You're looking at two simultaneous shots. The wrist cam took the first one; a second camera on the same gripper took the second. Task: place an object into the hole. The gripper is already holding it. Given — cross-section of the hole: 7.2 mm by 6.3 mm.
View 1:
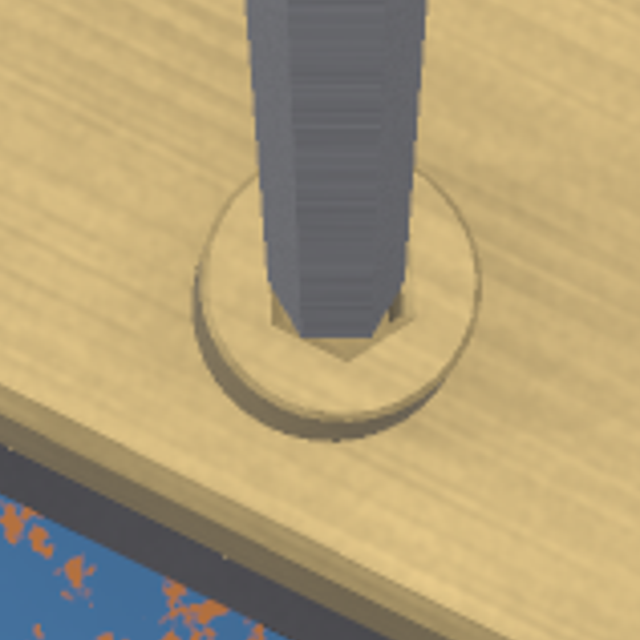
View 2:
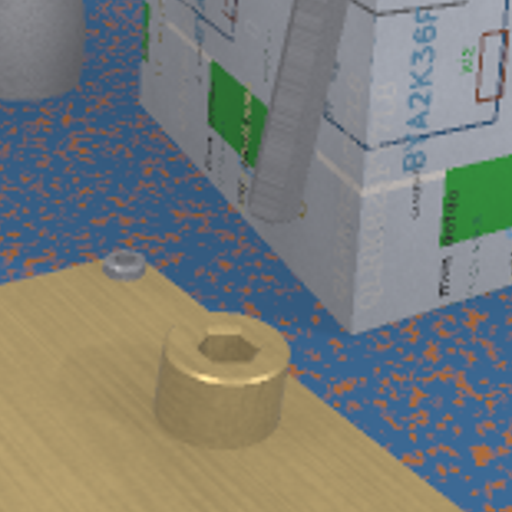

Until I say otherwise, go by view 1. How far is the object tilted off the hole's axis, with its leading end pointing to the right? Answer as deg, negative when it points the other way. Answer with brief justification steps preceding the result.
Leading end at (336, 282)
30 mm back along its center line: (336, 122)
If it were straight, that would be at (399, 153)
The difference has a component of 63.1 px to the left
At about 24.82 px/mm, that's 63.1 / 24.82 = 2.5 mm
Its tail end leans asin(2.5 / 30) = 5° that way, so its leading end points to the right
Final answer: +5
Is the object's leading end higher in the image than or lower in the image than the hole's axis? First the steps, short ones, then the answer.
Leading end at (336, 282), hole at (341, 281)
Gap along the axis ≈ 15.5 mm
Pushed straight in, it lands at (310, 334)
Its miss has a component of 53.9 px toward the bottom of the picture
Scale that way ≈ 18.98 px/mm
Offset = 53.9 / 18.98 = 2.8 mm
Final answer: Lower
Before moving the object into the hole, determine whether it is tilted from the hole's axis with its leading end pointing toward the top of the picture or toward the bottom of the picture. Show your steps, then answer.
Leading end at (336, 282)
30 mm back along its center line: (336, 122)
If it were straight, that would be at (399, 153)
The difference has a component of 30.9 px toward the top of the picture
At about 24.26 px/mm, that's 30.9 / 24.26 = 1.3 mm
Its tail end leans asin(1.3 / 30) = 2° that way, so its leading end points toward the bottom of the picture
Final answer: Down
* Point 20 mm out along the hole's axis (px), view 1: (378, 206)
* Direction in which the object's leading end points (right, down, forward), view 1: [0.00, 0.19, 0.98]
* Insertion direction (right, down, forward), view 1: [-0.08, 0.15, 0.99]
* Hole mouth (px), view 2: (227, 344)
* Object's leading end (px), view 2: (271, 211)
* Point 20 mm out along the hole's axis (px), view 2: (254, 178)
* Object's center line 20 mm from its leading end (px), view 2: (309, 51)
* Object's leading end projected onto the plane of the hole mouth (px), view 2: (250, 337)
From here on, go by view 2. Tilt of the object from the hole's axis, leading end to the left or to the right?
Left
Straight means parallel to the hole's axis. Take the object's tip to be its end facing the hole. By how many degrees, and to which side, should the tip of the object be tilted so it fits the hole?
4° to the right
